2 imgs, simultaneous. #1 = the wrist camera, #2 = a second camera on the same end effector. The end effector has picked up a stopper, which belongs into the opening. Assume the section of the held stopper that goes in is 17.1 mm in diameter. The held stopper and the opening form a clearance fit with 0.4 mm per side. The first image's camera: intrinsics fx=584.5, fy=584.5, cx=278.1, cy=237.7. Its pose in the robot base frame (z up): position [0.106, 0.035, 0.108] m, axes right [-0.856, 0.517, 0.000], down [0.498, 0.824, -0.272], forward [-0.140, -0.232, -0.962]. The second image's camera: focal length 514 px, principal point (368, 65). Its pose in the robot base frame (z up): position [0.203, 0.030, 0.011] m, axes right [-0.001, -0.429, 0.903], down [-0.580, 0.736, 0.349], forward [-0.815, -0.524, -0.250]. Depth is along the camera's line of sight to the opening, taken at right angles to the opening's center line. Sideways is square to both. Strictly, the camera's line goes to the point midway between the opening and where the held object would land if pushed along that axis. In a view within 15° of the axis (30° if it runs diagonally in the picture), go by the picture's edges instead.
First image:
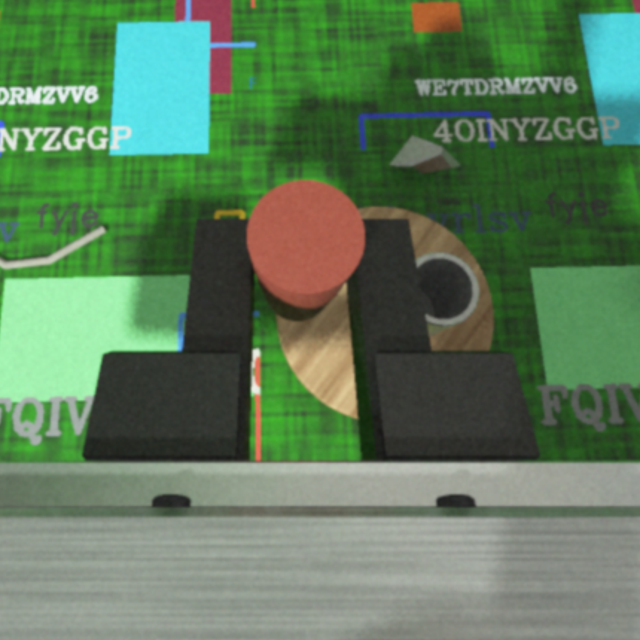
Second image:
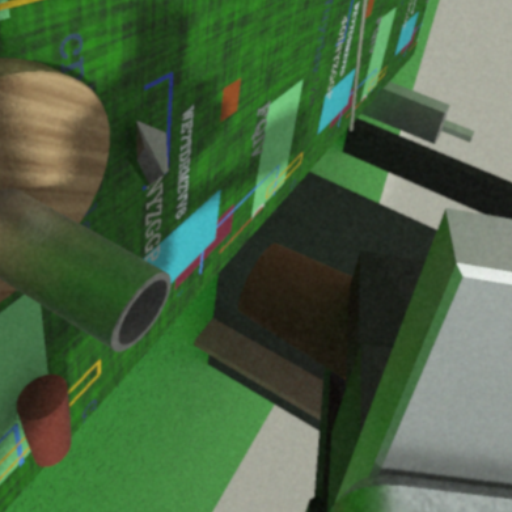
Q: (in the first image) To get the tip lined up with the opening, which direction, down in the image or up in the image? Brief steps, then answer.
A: Tip at (297, 288), opening at (441, 288)
Gap along the axis ≈ 34.8 mm
Pushed straight in, it lands at (293, 311)
Its miss has a component of 23.6 px down in the image
Scale that way ≈ 3.5 px/mm
Offset = 23.6 / 3.5 = 6.7 mm
Final answer: up

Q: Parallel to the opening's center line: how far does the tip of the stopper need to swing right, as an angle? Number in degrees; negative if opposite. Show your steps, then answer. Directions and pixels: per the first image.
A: Tip at (297, 288)
30 mm back along its center line: (302, 256)
If it were straight, that would be at (302, 256)
The difference has a component of 0.0 px left
At about 5.71 px/mm, that's 0.0 / 5.71 = 0.0 mm
Its tail end leans asin(0.0 / 30) = 0° that way
Final answer: 0
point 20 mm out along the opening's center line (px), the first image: (462, 273)
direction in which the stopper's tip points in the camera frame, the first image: [0.00, 0.27, 0.96]
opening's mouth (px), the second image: (144, 311)
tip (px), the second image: (259, 277)
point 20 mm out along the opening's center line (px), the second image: (204, 347)
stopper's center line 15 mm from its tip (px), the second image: (322, 310)
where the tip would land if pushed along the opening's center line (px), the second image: (128, 207)

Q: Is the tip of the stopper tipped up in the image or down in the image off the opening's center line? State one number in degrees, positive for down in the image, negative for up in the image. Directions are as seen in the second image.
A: 0
